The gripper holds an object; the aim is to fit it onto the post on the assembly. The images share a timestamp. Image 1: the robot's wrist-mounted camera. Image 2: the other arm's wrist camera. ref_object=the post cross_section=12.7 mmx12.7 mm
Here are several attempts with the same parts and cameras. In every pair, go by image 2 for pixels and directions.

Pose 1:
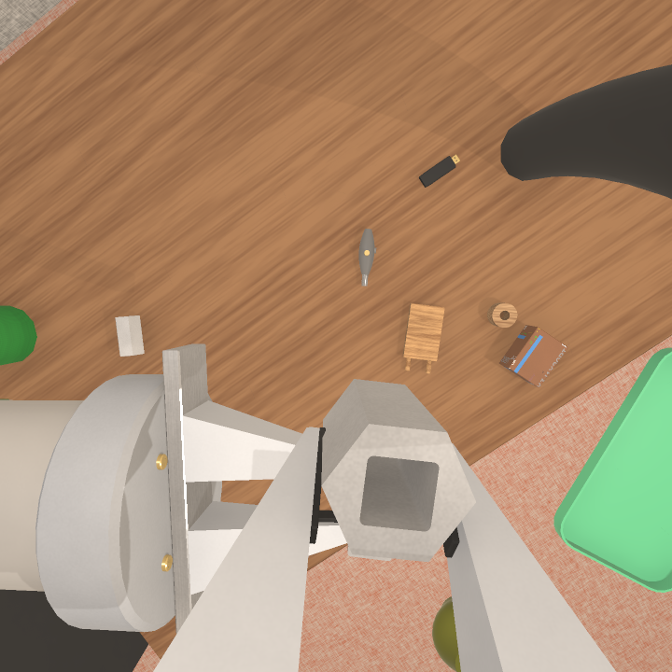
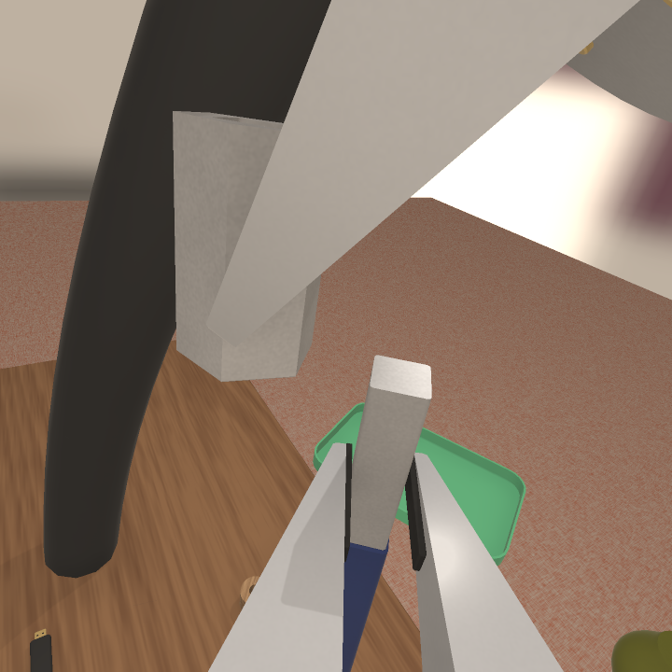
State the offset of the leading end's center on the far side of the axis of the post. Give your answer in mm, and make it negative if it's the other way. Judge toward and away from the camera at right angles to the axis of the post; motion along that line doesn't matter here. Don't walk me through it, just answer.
0.4

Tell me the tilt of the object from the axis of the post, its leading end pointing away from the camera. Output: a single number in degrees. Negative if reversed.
-4

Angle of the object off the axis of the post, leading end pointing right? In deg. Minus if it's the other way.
-1

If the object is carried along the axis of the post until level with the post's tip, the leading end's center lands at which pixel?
x=247, y=352

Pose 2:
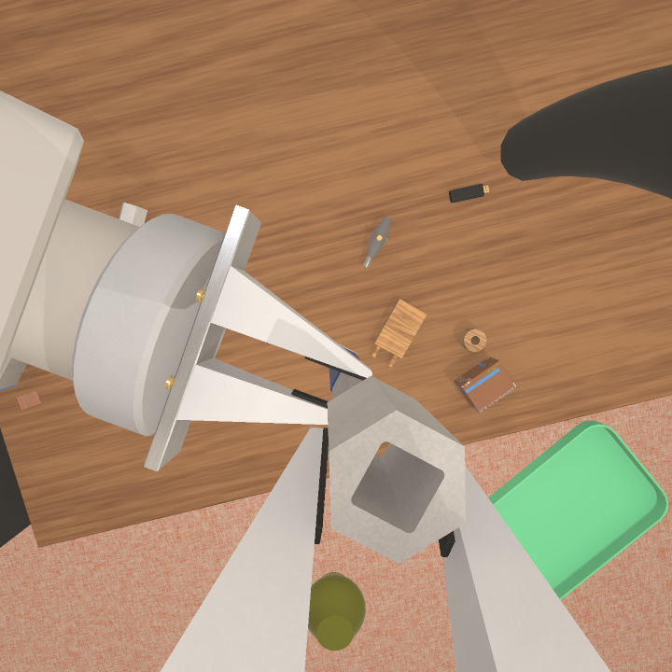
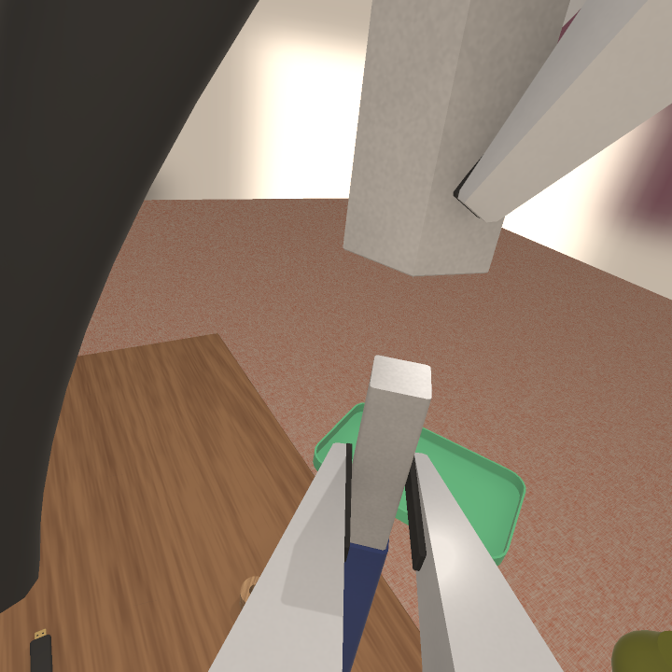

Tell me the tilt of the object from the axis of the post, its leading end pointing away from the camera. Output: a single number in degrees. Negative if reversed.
1

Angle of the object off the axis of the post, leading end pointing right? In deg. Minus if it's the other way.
1

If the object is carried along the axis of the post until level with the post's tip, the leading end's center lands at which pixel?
x=386, y=372

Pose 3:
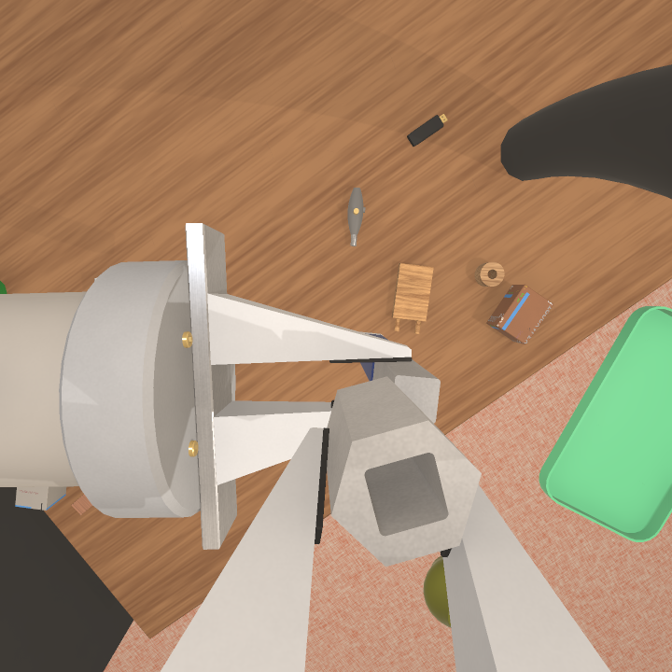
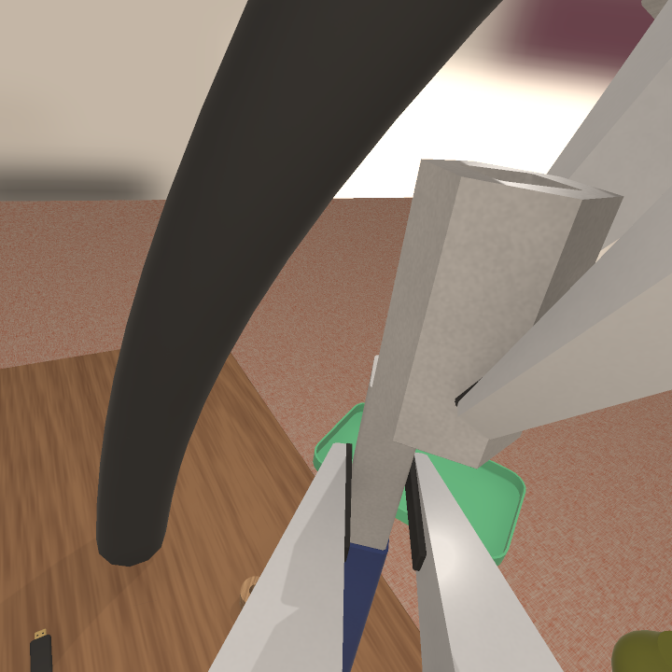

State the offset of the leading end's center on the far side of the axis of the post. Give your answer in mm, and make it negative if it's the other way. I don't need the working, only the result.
-9.6

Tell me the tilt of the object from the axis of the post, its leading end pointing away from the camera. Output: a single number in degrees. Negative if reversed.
-2

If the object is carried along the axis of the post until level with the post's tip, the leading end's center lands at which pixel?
x=441, y=416
